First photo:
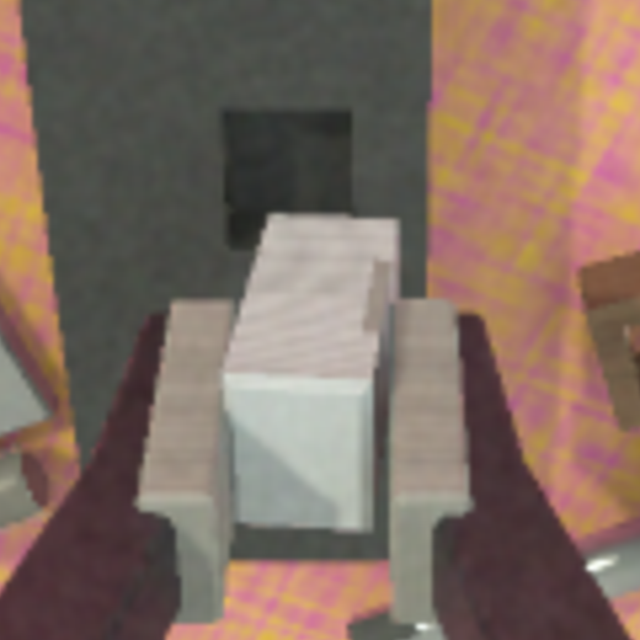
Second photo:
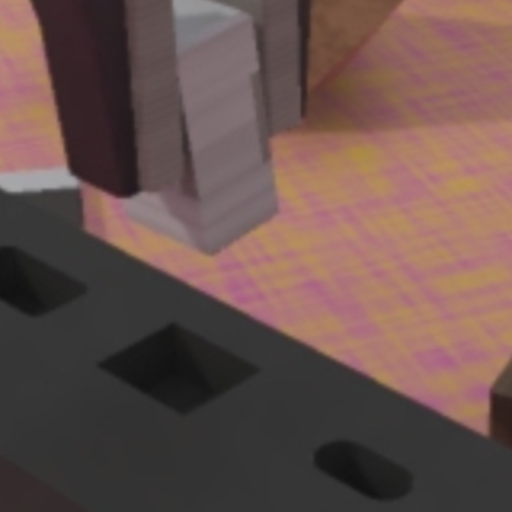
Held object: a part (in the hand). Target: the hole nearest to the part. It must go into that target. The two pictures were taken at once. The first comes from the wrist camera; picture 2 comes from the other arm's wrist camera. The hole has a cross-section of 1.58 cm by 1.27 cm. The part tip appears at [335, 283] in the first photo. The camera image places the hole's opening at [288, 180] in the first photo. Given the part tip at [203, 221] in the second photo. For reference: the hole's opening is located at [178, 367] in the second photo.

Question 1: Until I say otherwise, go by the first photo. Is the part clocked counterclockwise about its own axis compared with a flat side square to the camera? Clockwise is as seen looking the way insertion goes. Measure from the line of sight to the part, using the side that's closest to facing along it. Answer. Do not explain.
Yes
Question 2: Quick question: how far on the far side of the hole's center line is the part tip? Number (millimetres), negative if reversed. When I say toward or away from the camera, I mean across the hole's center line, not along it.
0.0
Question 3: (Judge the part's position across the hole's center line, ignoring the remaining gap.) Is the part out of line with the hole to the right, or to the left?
right
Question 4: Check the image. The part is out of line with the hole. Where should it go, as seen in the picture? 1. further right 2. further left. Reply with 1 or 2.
2
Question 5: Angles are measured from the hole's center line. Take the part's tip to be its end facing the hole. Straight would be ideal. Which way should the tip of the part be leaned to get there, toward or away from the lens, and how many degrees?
Toward the lens, 2°
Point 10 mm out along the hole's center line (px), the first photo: [283, 233]
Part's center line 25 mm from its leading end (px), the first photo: [299, 450]
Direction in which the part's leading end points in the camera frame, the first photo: [0.09, -0.57, 0.82]
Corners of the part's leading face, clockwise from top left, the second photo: [136, 223], [196, 187], [271, 219], [210, 257]
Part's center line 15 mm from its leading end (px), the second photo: [183, 106]
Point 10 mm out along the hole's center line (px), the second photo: [173, 296]
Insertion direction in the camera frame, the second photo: [0.00, 0.85, 0.52]
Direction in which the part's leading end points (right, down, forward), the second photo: [0.08, 0.83, 0.56]
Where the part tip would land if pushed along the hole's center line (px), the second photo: [211, 351]
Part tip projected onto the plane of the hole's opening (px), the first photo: [338, 184]
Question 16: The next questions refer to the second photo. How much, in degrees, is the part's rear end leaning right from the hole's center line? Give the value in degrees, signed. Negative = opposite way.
-5
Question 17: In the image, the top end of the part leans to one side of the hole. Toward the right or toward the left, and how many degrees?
Toward the left, 5°
